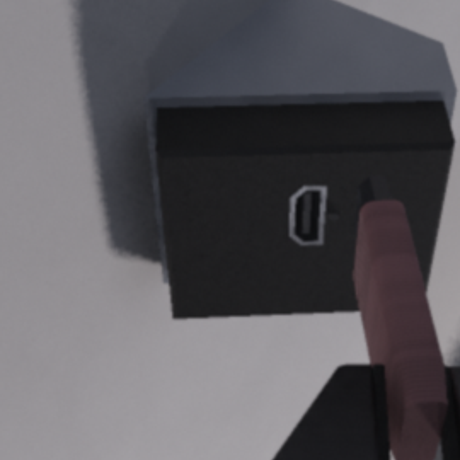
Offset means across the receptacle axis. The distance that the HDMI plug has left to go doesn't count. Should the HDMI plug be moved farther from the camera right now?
Yes
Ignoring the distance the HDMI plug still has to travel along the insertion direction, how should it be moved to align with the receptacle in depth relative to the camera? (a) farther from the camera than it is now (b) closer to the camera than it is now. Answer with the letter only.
a
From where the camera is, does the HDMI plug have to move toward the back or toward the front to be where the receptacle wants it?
back
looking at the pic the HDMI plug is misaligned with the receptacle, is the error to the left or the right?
to the right
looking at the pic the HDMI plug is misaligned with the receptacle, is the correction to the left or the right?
to the left
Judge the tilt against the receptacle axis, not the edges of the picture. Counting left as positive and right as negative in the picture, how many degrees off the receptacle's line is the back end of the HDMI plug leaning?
-2°
